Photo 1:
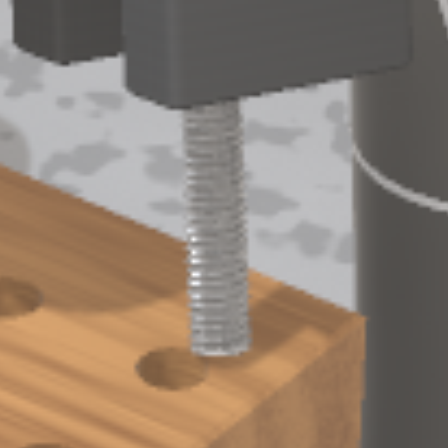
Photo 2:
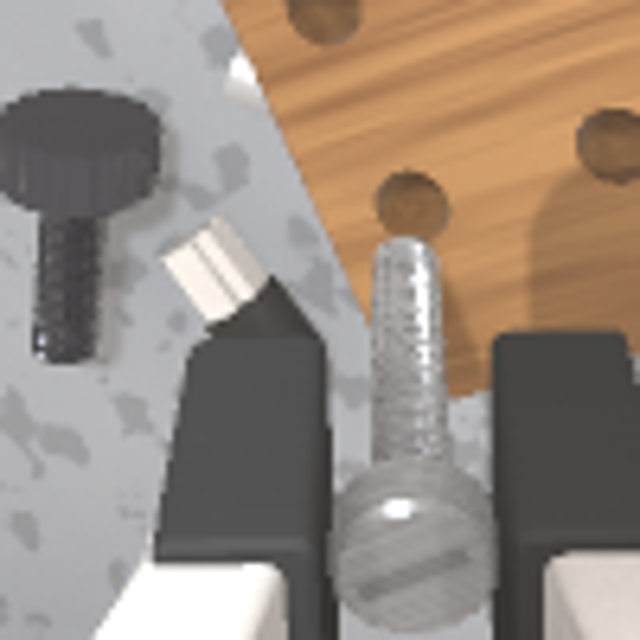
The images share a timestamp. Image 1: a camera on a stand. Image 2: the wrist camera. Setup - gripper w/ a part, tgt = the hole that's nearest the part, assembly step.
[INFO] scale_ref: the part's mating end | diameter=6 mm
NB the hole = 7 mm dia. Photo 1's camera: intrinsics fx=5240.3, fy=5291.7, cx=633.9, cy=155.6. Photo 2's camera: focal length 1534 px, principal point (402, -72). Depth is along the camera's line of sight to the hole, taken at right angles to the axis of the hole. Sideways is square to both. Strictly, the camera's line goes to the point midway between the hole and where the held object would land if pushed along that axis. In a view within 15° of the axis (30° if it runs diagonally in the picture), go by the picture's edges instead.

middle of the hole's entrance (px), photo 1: (172, 368)
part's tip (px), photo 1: (220, 347)
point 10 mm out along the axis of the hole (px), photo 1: (175, 279)
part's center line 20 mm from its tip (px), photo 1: (212, 141)
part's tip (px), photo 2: (405, 262)
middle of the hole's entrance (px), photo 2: (412, 207)
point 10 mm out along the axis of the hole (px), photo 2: (380, 259)
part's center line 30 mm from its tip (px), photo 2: (412, 500)
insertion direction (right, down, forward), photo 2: [0.27, -0.26, 0.93]
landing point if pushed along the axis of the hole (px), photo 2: (408, 258)
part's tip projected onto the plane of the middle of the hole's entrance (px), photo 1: (220, 356)

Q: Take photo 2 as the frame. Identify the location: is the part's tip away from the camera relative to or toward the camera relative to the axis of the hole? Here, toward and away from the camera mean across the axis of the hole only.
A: away

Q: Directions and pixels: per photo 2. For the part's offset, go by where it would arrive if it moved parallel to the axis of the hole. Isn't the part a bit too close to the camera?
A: No

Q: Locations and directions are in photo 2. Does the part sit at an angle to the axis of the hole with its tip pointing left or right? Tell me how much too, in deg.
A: left, 17 deg

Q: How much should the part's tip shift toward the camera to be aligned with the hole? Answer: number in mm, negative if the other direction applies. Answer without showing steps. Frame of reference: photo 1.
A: 2.3

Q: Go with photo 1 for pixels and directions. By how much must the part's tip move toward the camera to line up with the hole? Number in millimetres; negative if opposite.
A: 2.3
